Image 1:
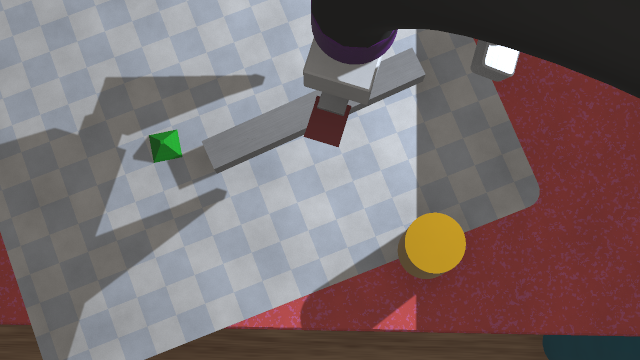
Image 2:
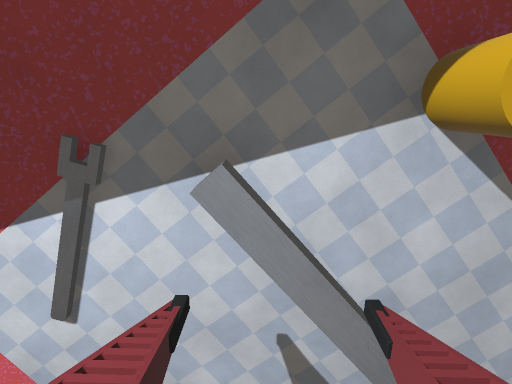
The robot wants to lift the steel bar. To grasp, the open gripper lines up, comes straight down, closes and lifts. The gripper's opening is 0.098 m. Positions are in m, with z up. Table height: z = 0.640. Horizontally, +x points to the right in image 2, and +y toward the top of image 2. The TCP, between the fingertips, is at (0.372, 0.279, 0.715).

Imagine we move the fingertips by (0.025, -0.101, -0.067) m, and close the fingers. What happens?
A finger hits the steel bar on the way in.

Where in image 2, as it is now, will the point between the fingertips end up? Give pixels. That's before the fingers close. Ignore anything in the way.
(300, 357)

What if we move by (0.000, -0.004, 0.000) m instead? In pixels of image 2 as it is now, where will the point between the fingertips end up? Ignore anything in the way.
(276, 310)

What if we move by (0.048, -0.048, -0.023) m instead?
(345, 346)

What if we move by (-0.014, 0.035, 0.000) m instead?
(250, 247)

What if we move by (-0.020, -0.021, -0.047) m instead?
(245, 289)

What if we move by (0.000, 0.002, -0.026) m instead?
(274, 276)
